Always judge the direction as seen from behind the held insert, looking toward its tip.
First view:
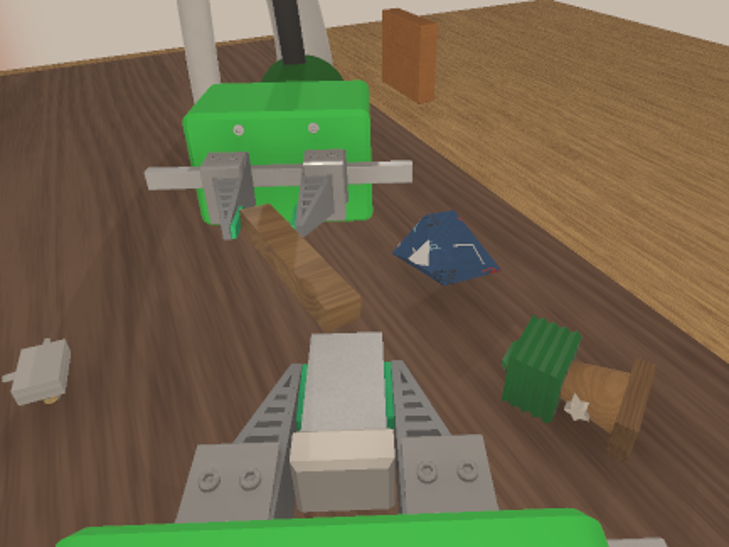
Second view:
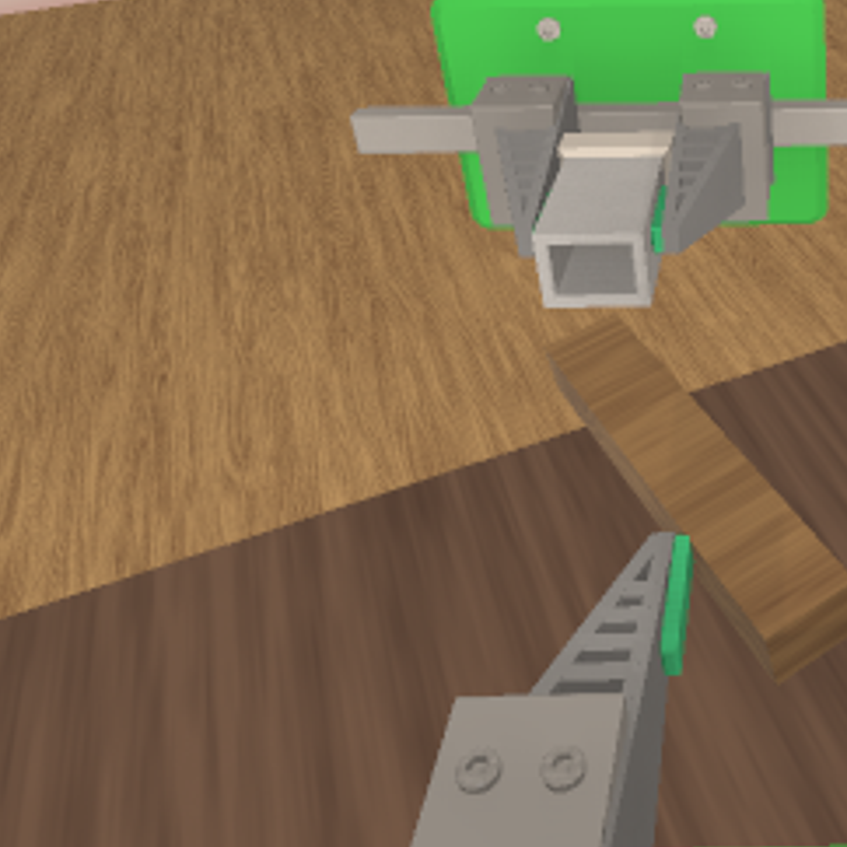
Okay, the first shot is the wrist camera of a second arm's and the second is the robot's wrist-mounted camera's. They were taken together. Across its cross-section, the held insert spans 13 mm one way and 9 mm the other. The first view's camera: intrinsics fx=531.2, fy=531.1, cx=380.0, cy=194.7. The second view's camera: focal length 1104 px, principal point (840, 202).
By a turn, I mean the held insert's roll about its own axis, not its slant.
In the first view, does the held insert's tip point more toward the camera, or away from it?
toward
